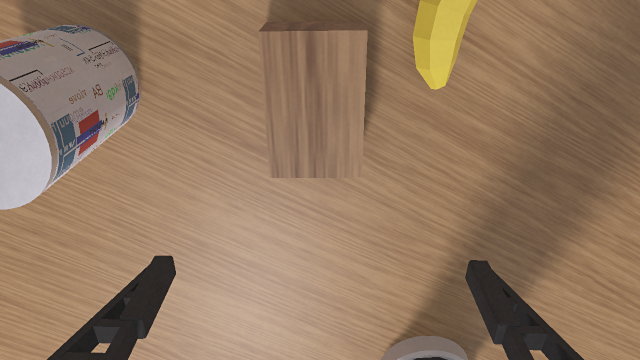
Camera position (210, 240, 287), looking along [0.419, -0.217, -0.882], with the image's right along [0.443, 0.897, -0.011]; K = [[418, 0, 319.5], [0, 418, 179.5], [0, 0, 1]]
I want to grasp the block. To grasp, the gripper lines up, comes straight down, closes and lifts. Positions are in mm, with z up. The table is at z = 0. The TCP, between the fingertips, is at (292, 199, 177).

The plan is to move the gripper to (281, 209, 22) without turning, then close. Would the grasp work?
Yes.

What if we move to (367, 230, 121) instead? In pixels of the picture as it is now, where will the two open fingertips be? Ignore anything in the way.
(346, 277) and (537, 280)

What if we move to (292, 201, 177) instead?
(181, 262) and (473, 266)

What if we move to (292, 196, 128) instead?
(204, 195) and (426, 198)

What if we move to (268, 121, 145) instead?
(13, 238) and (247, 241)

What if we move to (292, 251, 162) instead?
(316, 183) and (604, 188)

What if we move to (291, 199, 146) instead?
(198, 213) and (442, 216)

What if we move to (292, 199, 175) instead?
(176, 261) and (464, 265)
